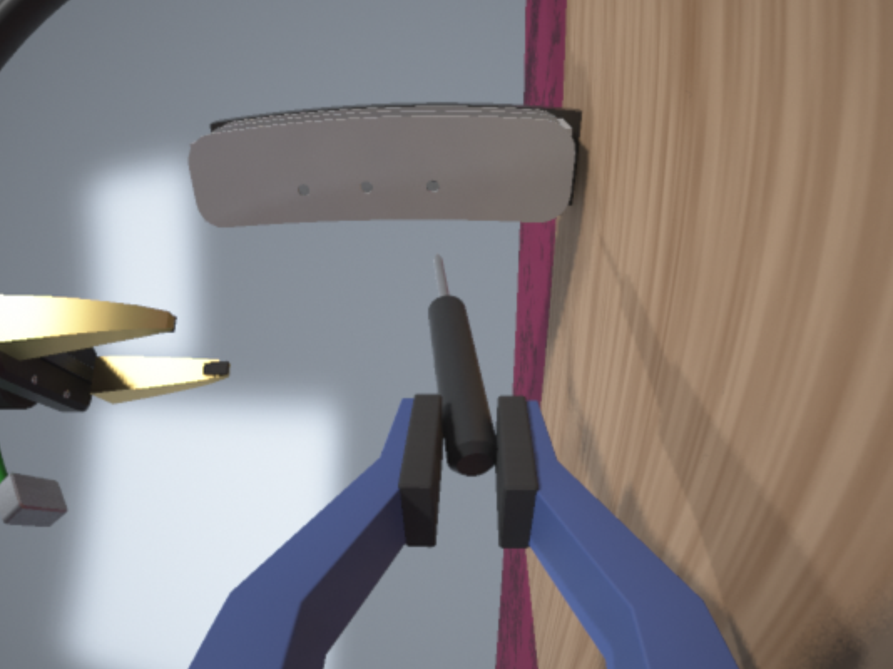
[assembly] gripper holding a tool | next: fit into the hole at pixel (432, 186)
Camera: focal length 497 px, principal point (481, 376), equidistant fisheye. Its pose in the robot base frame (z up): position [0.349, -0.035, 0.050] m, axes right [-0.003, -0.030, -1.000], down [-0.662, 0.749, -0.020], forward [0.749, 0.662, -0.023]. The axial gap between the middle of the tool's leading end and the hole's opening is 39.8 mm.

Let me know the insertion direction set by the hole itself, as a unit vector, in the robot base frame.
[1.00, 0.03, 0.00]
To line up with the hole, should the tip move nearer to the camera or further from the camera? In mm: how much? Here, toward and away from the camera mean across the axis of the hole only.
Nearer, 13.3 mm
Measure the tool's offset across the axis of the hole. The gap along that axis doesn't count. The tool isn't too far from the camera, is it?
Yes, it is.
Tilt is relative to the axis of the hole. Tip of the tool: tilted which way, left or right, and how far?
8° to the left
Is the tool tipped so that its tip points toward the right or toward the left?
Its tip points toward the left.
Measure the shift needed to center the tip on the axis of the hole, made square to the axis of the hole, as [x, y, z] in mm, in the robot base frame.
[0.5, -14.6, 4.7]
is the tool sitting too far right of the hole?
yes
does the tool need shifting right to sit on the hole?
no
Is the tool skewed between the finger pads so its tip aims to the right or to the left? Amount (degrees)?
Left, 8°
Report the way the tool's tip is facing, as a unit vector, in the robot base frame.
[0.99, 0.02, 0.15]
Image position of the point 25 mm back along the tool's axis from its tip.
(442, 286)
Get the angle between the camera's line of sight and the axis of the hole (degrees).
18°
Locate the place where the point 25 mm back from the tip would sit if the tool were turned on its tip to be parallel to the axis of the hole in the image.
(431, 285)
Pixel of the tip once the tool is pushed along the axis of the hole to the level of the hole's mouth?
(443, 216)
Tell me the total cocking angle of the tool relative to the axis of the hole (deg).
9°
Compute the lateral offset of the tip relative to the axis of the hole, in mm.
15.3 mm
